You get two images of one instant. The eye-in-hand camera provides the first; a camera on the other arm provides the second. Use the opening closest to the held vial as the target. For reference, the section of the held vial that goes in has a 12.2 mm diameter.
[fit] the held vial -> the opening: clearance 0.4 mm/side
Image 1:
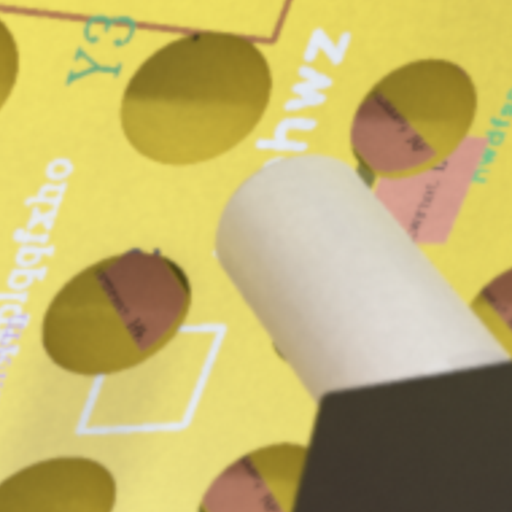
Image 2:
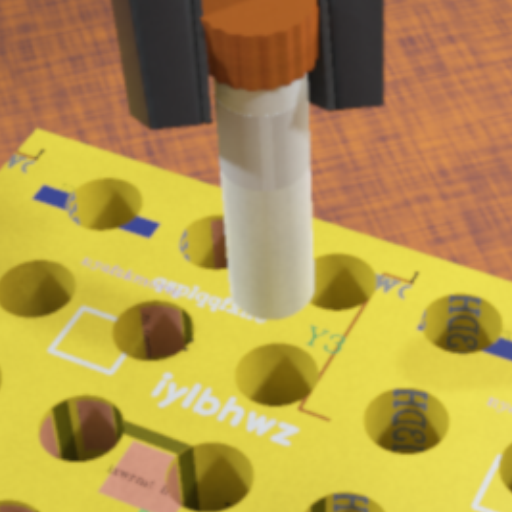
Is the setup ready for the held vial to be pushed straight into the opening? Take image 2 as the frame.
Yes. It's lined up and straight, so guide it straight in.
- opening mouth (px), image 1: (198, 99)
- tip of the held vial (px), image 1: (286, 215)
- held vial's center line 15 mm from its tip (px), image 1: (372, 328)
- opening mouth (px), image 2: (276, 374)
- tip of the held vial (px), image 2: (272, 292)
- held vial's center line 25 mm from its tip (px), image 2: (265, 166)
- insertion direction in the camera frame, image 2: [0.01, 0.70, 0.71]
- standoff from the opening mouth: 18.3 mm
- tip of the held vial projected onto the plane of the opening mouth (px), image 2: (276, 374)
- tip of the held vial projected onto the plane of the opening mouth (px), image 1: (198, 99)
